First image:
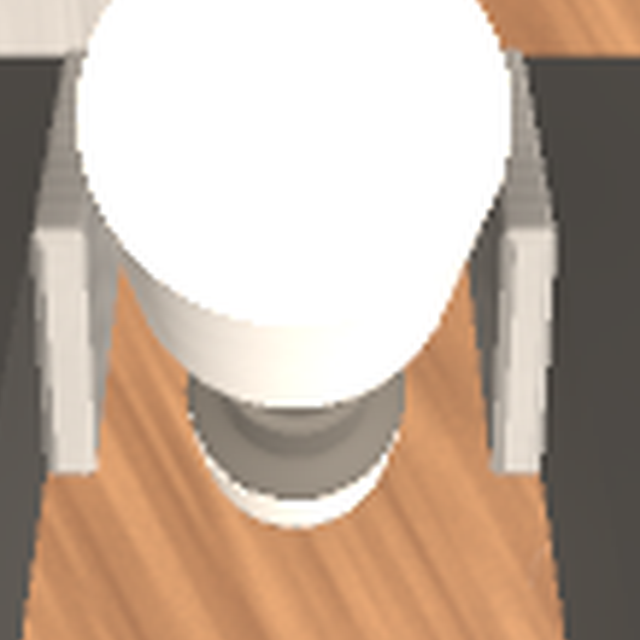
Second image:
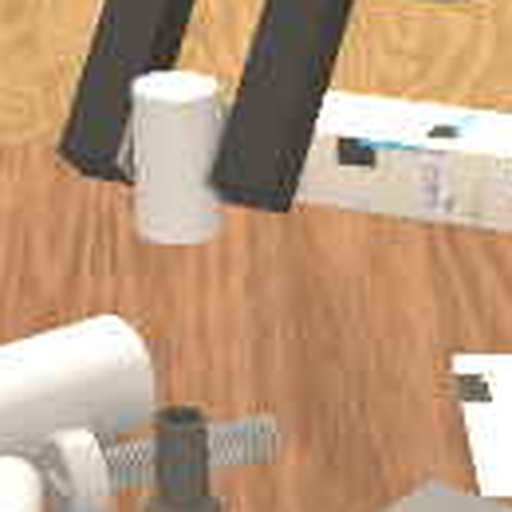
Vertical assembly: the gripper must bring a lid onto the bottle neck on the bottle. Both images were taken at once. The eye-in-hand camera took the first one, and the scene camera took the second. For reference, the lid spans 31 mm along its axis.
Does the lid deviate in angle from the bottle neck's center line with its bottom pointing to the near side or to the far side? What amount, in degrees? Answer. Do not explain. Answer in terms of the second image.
0 deg

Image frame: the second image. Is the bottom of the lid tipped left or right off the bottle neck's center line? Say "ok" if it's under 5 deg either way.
ok

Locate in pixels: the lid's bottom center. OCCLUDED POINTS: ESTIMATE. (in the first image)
(292, 246)

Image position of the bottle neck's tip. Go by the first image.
(296, 352)

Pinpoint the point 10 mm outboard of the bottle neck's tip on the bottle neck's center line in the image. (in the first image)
(296, 332)

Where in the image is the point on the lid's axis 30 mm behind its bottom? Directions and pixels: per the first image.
(294, 119)

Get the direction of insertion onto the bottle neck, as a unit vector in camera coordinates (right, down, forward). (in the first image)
[0.00, 0.19, 0.98]

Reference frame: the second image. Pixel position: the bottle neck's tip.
(180, 416)

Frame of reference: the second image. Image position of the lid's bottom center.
(178, 229)

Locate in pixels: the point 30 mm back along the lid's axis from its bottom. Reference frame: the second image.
(175, 91)

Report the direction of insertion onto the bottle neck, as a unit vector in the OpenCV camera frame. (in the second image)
[-0.03, 0.85, 0.53]

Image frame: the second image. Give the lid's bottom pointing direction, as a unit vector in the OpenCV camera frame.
[-0.03, 0.85, 0.53]

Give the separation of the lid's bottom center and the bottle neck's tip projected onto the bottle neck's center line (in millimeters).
43.3 mm

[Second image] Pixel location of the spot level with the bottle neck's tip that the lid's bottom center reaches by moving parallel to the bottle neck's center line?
(182, 416)

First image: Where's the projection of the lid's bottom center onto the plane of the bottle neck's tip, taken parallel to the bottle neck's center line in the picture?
(293, 354)
